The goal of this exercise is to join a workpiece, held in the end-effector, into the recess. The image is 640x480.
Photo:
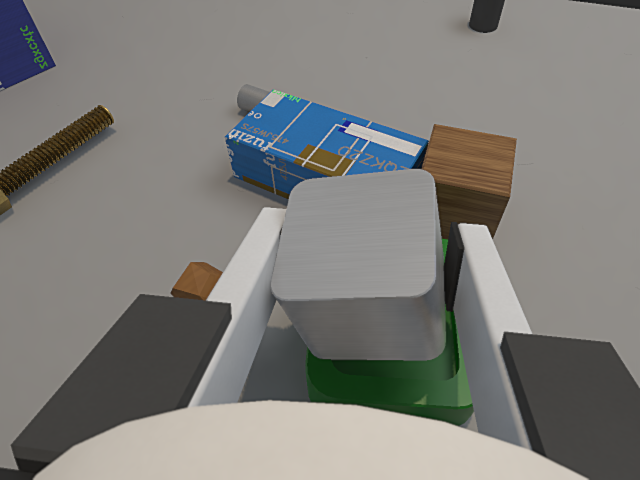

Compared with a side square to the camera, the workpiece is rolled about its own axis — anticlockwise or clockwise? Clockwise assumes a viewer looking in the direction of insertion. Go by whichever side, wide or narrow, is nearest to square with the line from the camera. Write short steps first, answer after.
Across its bottom, its midline runs from [315, 299] to [444, 296]
Square to the camera, that would run from [315, 318] to [440, 277]
So it's rolled about 20° clockwise
Final answer: Clockwise
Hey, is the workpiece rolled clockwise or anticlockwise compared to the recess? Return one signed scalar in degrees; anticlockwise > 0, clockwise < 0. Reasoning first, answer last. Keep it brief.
Across its bottom, its midline runs from [315, 299] to [444, 296]
Matched to the recess, that would run from [314, 302] to [444, 293]
So it's rolled about 3° clockwise
Final answer: -3
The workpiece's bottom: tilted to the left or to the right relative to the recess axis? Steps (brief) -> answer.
Bottom at [377, 298]
30 mm back along its center line: [358, 242]
If it were straight, that would be at [384, 240]
The difference has a component of 26.0 px to the left
At about 3.72 px/mm, that's 26.0 / 3.72 = 7.0 mm
Its upper end leans asin(7.0 / 30) = 13° that way, so its bottom points to the right
Final answer: Right
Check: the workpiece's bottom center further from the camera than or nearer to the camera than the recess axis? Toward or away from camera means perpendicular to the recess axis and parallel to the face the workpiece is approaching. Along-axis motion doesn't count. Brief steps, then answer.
Bottom at [377, 298], recess at [394, 319]
Gap along the axis ≈ 19.9 mm
Pushed straight in, it lands at [373, 327]
Its miss has a component of 12.0 px nearer to the camera
Scale that way ≈ 2.52 px/mm
Offset = 12.0 / 2.52 = 4.8 mm
Final answer: Nearer
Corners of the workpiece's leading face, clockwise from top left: [323, 248], [443, 242], [446, 361], [306, 359]
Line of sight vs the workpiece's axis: 32 deg
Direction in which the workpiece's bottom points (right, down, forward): [0.26, 0.60, 0.76]
